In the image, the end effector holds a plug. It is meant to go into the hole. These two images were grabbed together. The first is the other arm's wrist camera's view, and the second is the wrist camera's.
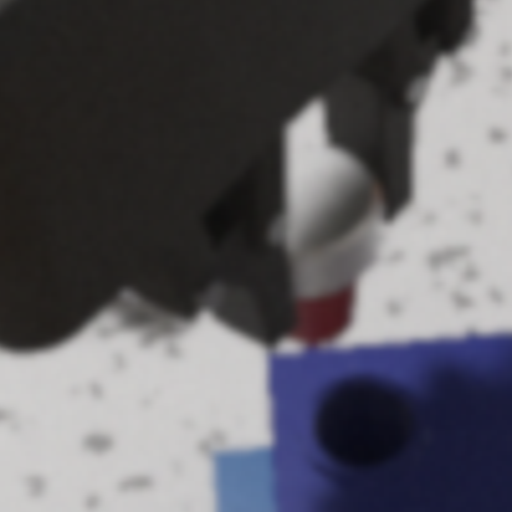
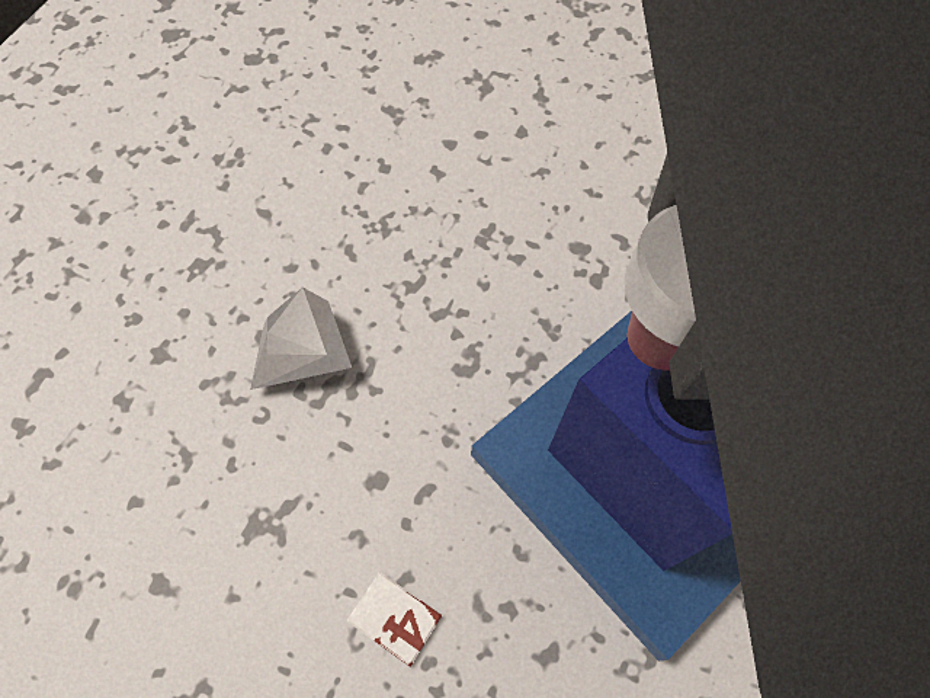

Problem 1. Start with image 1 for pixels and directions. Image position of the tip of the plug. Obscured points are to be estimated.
(315, 314)
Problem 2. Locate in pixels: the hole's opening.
(363, 425)
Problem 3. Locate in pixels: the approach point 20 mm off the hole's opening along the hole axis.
(357, 357)
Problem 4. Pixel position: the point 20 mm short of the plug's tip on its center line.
(306, 238)
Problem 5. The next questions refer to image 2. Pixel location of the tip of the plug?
(661, 338)
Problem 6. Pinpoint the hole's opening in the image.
(697, 392)
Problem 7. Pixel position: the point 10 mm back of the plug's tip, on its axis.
(676, 315)
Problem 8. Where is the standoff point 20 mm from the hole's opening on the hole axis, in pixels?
(730, 354)
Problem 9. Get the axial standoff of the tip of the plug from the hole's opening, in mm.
17.7
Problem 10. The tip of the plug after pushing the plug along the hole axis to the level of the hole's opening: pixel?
(639, 373)
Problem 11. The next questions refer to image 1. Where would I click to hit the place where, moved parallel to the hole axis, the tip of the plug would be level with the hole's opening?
(322, 375)
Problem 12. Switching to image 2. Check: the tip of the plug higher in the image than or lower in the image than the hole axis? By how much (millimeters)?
4.5 mm higher
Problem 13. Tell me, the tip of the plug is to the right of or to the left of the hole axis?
Left
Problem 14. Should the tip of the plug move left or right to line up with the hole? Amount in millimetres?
12.5 mm right
